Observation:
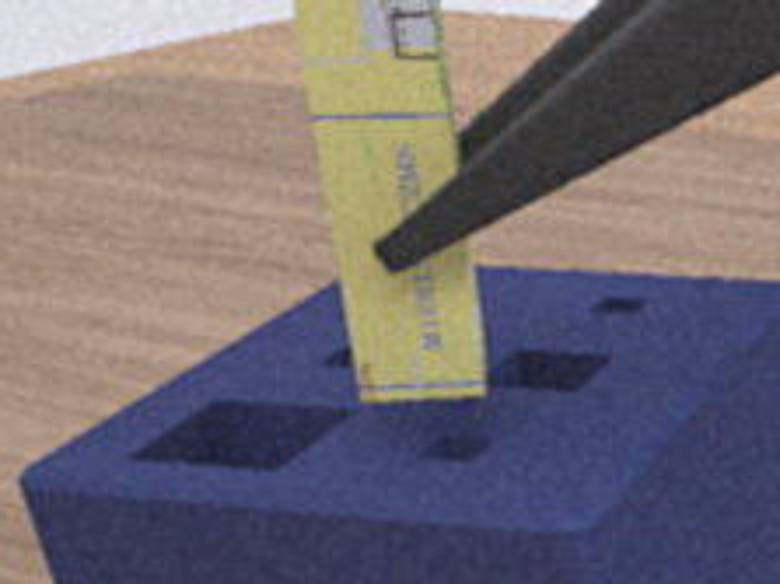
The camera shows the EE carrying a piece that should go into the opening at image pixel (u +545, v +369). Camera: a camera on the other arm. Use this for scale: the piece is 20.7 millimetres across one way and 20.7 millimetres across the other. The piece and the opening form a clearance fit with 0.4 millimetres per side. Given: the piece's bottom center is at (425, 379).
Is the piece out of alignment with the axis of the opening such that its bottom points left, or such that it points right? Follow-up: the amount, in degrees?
left, 2 deg
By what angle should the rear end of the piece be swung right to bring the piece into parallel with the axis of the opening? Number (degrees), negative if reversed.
-2
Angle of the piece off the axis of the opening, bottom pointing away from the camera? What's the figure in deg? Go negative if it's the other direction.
1
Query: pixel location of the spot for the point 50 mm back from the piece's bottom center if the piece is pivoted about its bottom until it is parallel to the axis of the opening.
(368, 75)
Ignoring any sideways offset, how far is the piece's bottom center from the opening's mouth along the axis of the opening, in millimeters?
9.7 mm
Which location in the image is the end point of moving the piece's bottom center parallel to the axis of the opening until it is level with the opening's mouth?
(435, 431)
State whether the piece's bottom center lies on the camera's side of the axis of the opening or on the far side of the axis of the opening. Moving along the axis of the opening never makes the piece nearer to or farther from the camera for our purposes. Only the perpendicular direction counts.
camera's side
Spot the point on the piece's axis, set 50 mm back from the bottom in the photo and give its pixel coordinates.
(380, 75)
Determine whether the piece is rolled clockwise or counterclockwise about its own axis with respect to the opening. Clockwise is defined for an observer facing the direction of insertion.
counterclockwise
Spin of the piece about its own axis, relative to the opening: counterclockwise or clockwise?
counterclockwise
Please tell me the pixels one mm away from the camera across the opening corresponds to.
1.7
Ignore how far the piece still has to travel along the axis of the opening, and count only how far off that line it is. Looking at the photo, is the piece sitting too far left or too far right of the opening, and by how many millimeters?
Too far left, 22.1 mm
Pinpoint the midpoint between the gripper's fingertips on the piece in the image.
(385, 240)
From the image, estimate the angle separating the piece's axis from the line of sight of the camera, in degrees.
70 deg
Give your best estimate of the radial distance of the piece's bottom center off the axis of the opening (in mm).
35.0 mm
